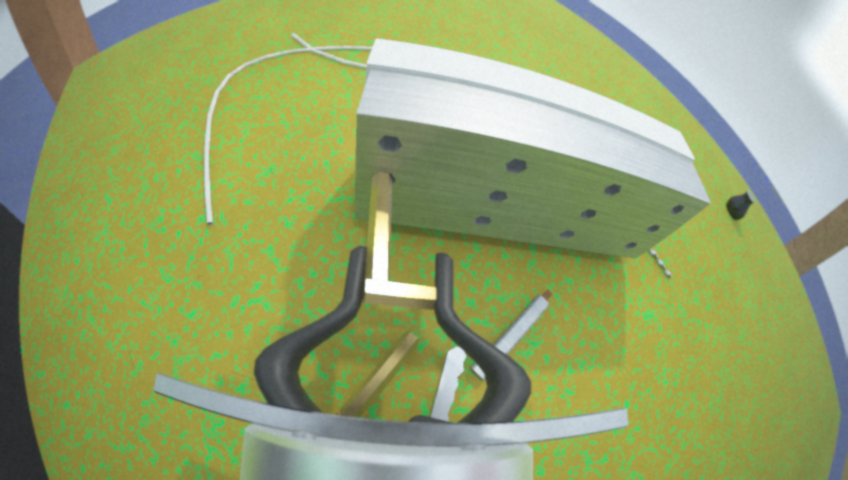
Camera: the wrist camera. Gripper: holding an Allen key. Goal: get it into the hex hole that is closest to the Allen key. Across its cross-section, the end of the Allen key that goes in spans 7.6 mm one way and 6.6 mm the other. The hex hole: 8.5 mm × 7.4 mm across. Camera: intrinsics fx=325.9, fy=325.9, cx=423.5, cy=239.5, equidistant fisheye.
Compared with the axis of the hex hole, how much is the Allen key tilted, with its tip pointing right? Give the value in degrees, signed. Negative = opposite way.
-4

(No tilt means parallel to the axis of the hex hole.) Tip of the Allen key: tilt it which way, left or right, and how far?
4° to the right
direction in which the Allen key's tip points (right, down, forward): [-0.05, -0.80, 0.60]
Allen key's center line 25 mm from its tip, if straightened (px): (373, 236)
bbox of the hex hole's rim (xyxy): [374, 172, 395, 185]
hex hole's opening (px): (385, 178)
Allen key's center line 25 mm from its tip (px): (379, 230)
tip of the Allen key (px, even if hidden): (382, 178)
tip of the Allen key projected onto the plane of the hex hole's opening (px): (382, 176)
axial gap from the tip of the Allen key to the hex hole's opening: 0.6 mm

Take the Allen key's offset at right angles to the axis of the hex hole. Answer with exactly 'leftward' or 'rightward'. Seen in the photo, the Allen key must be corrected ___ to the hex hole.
rightward

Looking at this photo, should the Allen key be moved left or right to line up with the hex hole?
It should be moved right.
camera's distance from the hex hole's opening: 12.4 cm

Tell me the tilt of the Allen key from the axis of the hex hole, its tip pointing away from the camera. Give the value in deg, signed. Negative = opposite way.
9

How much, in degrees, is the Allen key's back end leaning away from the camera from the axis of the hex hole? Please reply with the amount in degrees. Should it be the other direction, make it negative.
-9
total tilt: 10°
